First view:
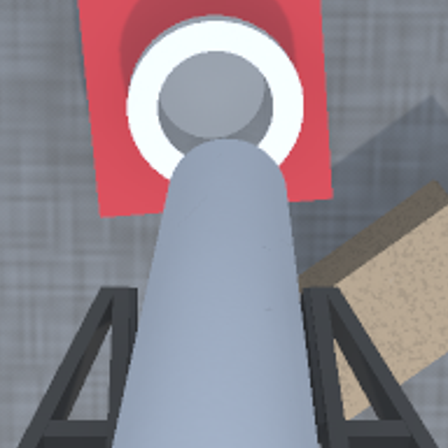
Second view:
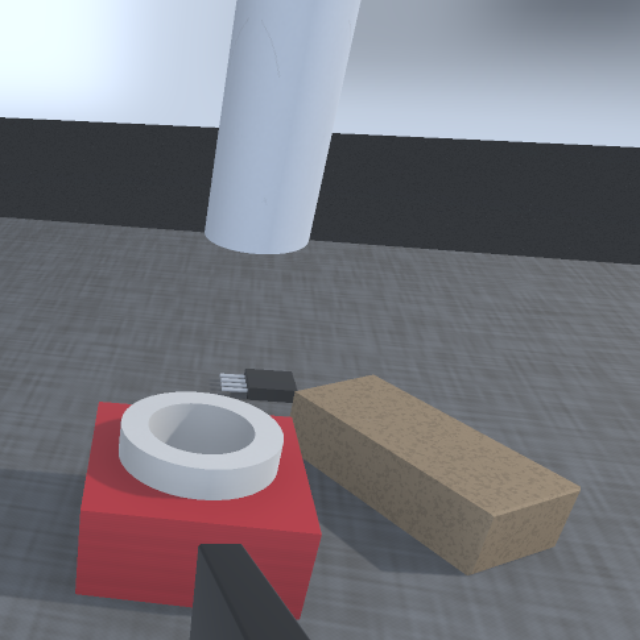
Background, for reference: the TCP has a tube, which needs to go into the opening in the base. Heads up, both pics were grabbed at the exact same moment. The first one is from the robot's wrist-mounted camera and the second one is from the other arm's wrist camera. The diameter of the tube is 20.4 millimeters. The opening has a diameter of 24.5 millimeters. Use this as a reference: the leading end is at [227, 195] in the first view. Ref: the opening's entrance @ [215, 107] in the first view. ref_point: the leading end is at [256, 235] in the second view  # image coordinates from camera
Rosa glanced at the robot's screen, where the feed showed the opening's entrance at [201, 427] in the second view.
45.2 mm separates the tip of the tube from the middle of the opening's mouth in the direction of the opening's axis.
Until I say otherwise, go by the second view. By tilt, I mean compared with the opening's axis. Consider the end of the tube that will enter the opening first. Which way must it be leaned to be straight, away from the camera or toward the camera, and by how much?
Toward the camera, 4°
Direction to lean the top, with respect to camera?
Away from the camera.
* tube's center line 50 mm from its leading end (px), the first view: [221, 315]
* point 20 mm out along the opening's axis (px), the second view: [212, 348]
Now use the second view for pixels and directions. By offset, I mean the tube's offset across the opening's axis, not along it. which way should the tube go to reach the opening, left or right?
left
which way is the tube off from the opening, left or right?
right
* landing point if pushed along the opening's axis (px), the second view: [223, 430]
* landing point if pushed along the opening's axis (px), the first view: [215, 131]
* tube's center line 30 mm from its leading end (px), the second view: [284, 72]
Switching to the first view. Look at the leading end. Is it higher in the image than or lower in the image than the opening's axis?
lower
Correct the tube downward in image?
No
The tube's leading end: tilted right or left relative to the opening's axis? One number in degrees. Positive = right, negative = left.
+4
